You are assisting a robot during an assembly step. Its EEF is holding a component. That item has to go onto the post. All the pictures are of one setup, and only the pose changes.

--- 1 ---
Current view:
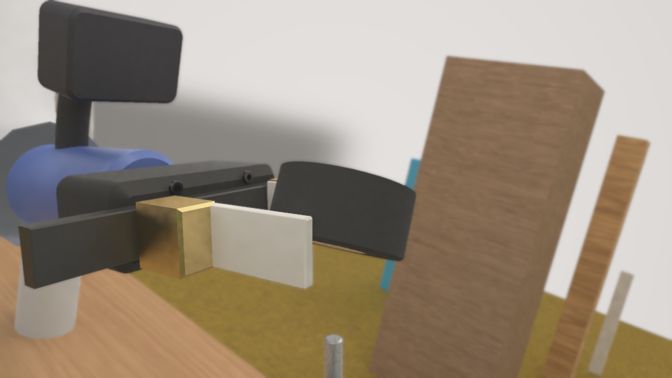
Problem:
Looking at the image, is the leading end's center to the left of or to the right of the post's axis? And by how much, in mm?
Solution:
0.0 mm

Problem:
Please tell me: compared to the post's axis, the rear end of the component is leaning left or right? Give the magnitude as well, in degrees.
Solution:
13 degrees right

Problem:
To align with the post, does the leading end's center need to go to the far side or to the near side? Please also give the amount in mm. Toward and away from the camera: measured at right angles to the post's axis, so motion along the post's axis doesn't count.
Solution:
1.3 mm to the far side

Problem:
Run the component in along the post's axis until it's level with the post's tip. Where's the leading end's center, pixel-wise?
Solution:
[333, 339]

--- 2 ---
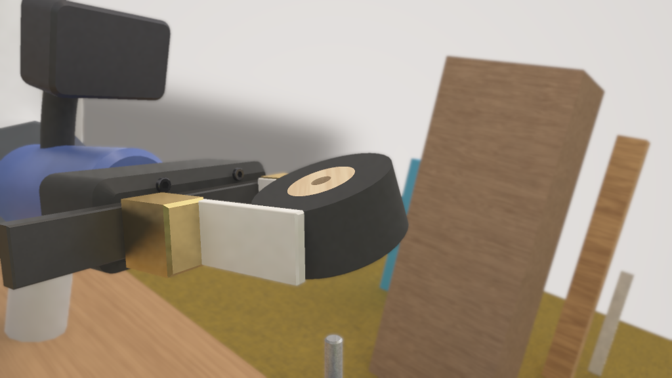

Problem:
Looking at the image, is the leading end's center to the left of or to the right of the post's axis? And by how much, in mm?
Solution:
2.2 mm right

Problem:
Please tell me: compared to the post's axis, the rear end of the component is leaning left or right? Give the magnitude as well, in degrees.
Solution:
17 degrees left

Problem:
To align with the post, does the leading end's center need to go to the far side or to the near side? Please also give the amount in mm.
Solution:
0.0 mm

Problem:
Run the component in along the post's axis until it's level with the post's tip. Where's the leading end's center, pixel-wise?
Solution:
[340, 338]

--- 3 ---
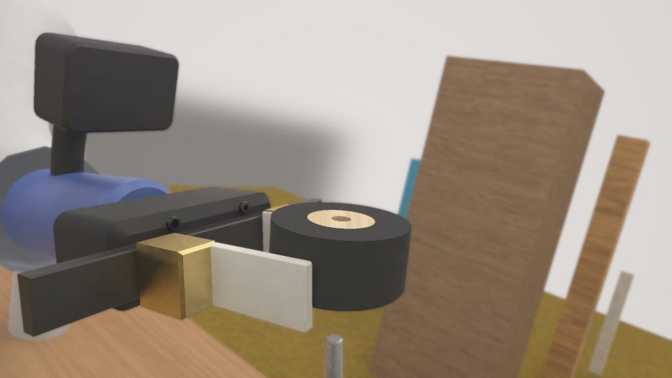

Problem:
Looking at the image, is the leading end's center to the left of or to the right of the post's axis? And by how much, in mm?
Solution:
0.8 mm right

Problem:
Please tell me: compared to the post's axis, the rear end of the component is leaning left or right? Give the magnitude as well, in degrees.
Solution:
4 degrees right

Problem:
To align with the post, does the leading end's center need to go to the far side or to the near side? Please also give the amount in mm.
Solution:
1.6 mm to the near side

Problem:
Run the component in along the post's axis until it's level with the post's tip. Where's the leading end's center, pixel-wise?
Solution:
[336, 335]

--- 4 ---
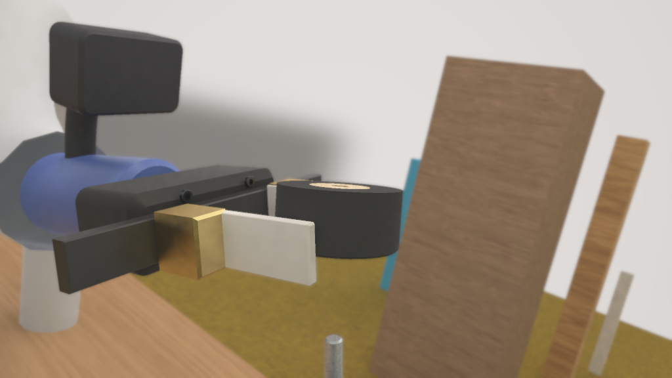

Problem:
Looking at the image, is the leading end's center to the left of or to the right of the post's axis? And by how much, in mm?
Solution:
0.8 mm right

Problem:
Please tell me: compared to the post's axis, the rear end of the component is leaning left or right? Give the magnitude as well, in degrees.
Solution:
4 degrees right

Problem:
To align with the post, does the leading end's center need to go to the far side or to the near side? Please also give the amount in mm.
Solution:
16.2 mm to the near side

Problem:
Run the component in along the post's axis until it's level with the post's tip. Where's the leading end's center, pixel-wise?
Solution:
[336, 316]

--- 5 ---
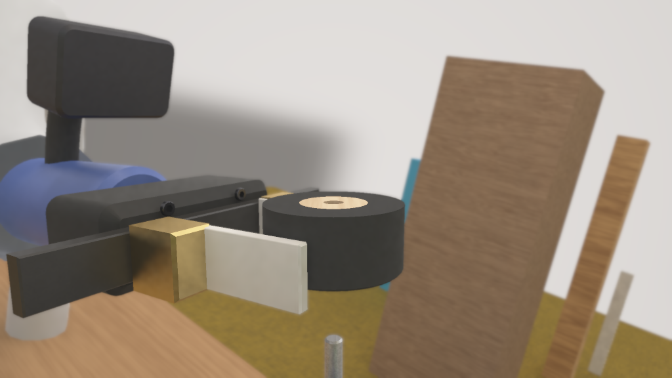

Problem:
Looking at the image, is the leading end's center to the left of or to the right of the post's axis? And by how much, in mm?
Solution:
0.0 mm

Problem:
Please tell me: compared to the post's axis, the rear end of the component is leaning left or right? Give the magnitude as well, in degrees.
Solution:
0 degrees

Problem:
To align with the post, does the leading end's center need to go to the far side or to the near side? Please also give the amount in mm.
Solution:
0.0 mm

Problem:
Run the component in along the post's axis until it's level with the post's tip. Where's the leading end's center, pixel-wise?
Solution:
[333, 338]

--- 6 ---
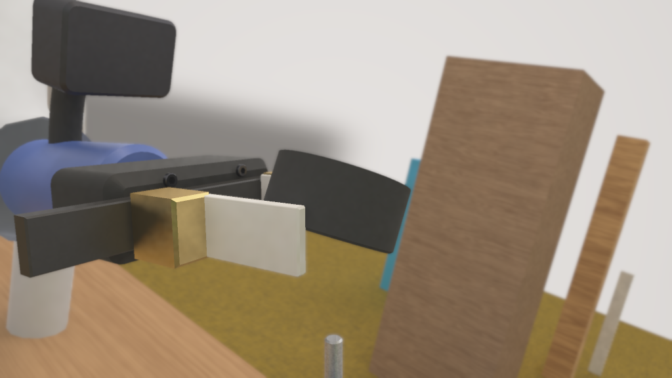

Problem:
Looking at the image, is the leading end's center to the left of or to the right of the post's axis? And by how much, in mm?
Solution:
2.4 mm left

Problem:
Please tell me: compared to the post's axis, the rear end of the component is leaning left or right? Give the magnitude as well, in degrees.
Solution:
17 degrees right

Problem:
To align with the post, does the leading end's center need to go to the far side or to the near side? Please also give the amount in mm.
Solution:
1.7 mm to the near side

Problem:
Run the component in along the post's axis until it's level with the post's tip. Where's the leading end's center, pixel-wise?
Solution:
[326, 335]

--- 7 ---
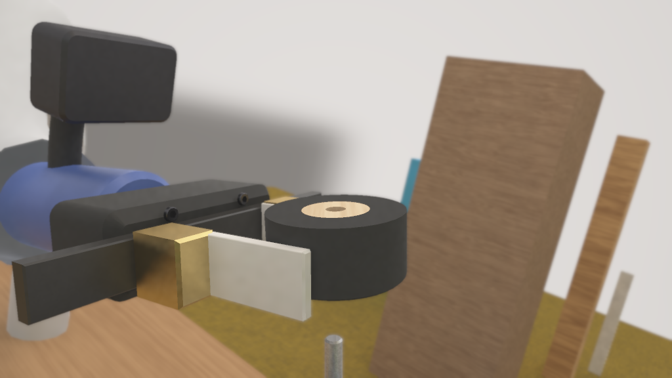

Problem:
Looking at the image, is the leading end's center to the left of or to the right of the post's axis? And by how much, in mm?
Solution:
1.2 mm right

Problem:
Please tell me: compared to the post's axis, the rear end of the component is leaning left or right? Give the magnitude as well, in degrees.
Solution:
2 degrees left

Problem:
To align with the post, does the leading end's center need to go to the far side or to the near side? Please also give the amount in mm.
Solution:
0.5 mm to the near side

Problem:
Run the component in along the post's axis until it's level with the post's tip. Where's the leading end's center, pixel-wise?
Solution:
[337, 337]

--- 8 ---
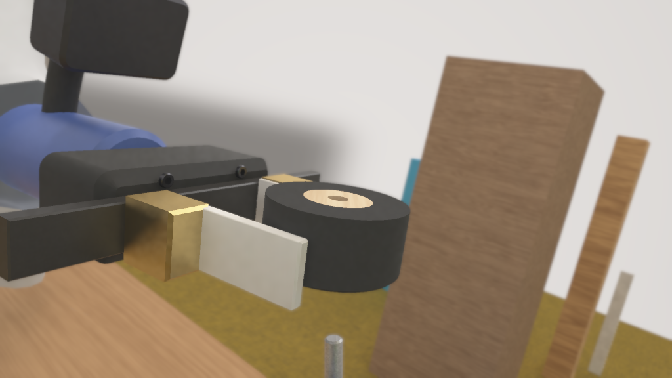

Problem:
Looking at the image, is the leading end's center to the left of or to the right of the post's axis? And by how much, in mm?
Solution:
1.3 mm left

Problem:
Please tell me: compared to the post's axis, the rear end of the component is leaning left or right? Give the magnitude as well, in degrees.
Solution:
7 degrees right

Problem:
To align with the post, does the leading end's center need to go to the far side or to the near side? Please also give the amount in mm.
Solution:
1.9 mm to the far side

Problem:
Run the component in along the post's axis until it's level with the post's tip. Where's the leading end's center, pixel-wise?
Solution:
[329, 341]
